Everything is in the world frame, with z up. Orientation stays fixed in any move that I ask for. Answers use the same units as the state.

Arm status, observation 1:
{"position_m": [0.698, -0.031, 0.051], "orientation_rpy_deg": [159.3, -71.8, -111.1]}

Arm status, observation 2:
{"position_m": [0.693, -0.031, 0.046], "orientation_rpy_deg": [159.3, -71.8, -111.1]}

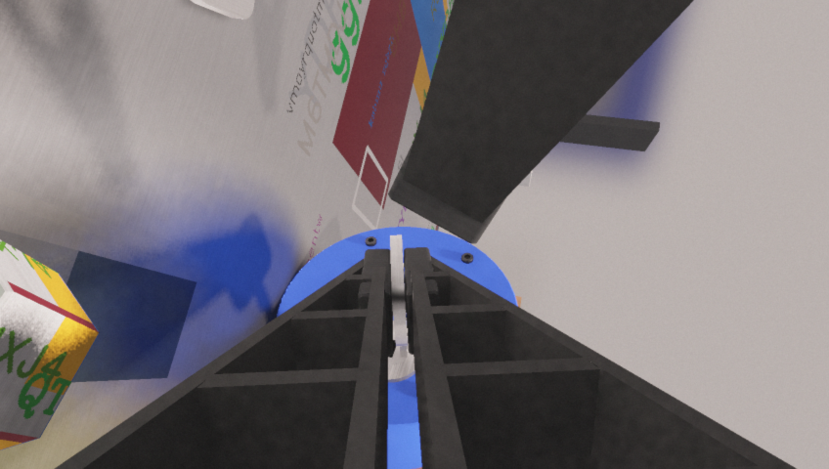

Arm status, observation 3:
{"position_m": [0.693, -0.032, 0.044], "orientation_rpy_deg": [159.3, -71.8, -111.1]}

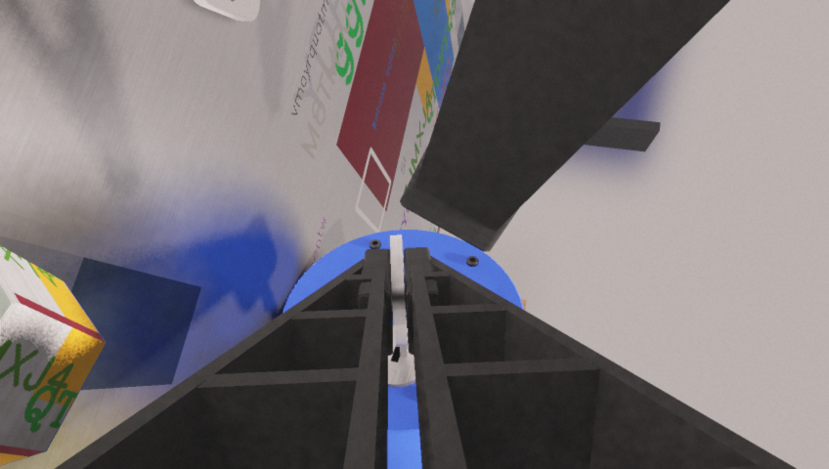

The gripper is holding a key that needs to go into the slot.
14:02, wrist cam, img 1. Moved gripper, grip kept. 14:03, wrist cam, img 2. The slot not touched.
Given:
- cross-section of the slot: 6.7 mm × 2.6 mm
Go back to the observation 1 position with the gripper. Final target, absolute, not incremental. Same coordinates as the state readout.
[0.698, -0.031, 0.051]
